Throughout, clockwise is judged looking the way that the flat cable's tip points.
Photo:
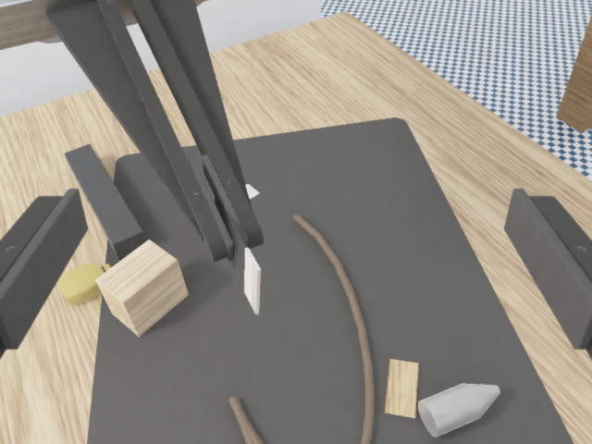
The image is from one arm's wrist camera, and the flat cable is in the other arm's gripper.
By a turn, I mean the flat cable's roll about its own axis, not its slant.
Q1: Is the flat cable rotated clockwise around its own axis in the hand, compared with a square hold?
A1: no
